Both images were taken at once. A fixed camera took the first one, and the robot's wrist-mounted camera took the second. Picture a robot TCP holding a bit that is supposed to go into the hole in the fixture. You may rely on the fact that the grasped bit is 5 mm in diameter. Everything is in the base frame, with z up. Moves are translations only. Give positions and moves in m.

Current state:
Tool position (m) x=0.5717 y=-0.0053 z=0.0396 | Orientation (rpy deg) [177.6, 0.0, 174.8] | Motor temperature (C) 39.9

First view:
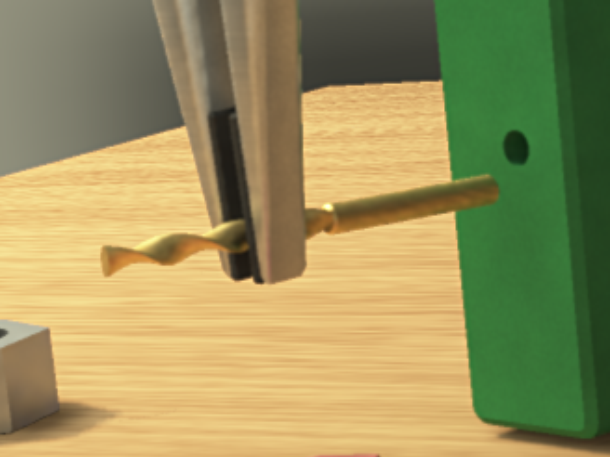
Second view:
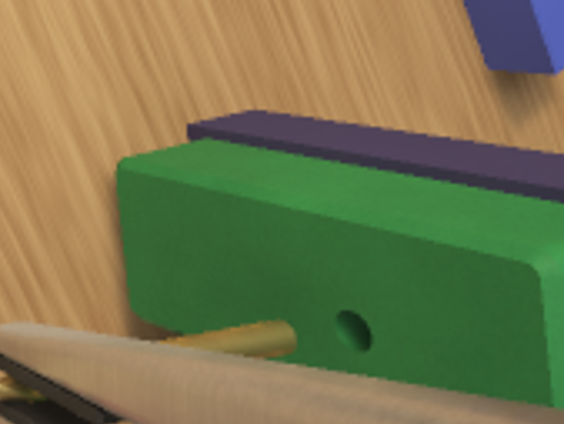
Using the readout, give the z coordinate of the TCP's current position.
0.0396 m
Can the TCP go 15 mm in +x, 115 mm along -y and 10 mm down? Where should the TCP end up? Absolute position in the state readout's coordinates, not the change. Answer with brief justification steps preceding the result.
Now at x=0.5717 y=-0.0053 z=0.0396
Move by x=0.0150 y=-0.1150 z=-0.0100
x: 0.5717 + 0.0150 = 0.5867
y: -0.0053 - 0.1150 = -0.1203
z: 0.0396 - 0.0100 = 0.0296
=> x=0.5867 y=-0.1203 z=0.0296
